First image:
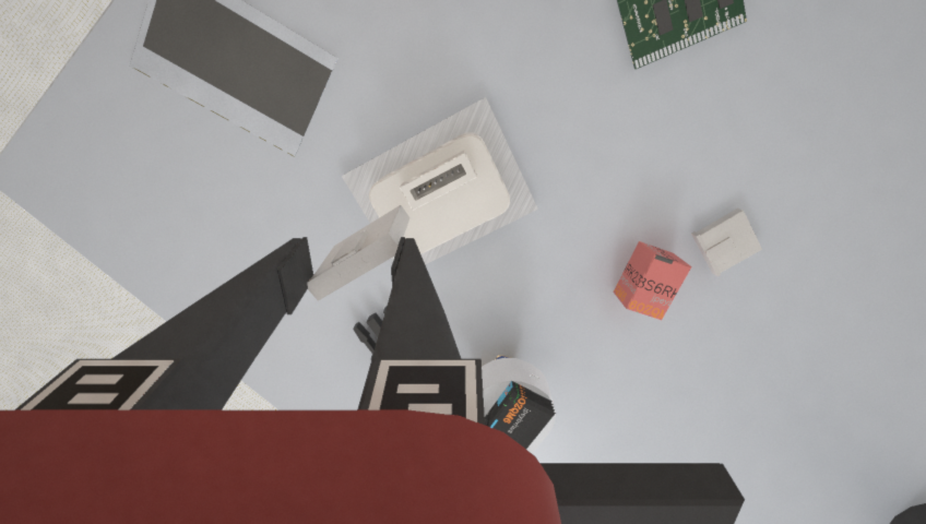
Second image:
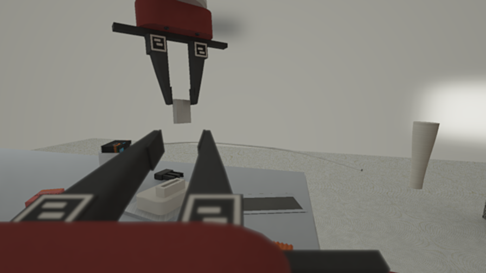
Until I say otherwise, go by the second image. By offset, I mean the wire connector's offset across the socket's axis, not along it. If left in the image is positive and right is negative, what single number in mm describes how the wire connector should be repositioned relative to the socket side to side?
+15.1 mm

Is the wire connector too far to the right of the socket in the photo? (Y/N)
Y

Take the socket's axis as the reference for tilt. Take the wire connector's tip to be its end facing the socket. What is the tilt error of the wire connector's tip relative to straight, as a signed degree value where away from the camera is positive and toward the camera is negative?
-4°

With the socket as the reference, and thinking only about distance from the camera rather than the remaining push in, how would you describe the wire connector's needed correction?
Closer to the camera

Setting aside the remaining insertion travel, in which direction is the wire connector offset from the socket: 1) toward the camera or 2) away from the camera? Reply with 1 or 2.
2

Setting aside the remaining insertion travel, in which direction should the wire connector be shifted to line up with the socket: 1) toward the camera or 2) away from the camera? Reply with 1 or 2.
1
